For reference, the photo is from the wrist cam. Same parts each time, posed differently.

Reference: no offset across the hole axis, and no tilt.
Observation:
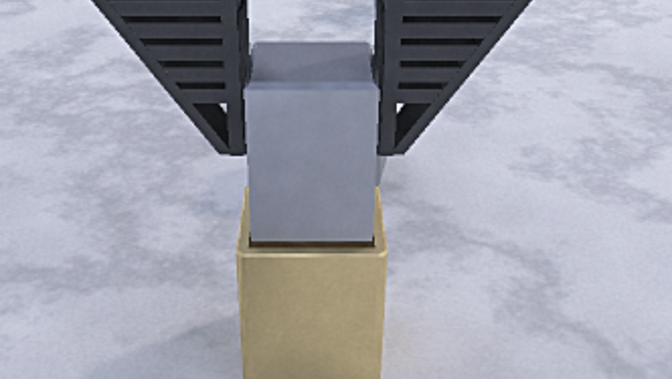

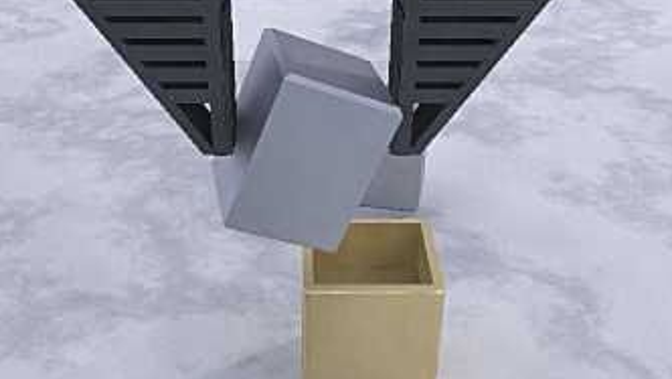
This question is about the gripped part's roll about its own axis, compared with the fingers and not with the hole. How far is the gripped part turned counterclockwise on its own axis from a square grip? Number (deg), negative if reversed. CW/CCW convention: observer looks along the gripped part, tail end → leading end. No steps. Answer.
12

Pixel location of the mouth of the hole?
(369, 252)

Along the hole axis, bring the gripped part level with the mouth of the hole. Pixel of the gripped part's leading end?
(271, 261)
